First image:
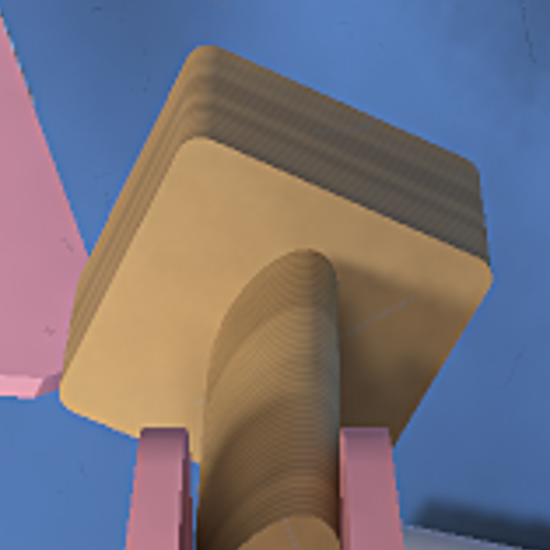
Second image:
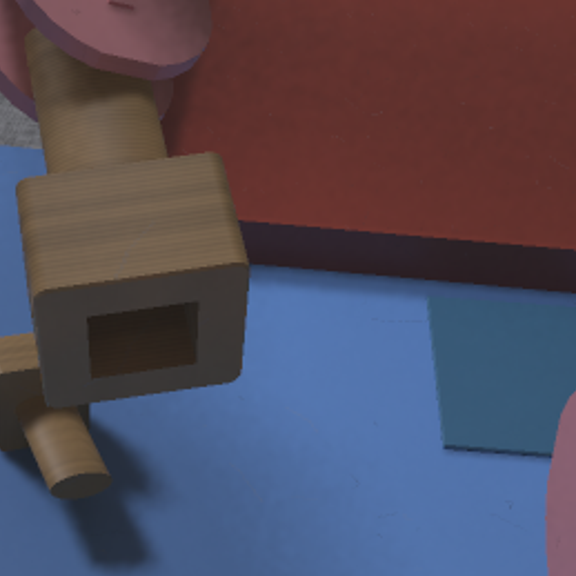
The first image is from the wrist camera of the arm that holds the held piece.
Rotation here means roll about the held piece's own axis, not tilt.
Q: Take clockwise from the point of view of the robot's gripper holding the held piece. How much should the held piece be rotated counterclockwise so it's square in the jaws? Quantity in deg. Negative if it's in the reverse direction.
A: 25.5
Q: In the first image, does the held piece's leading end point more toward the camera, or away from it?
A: Away
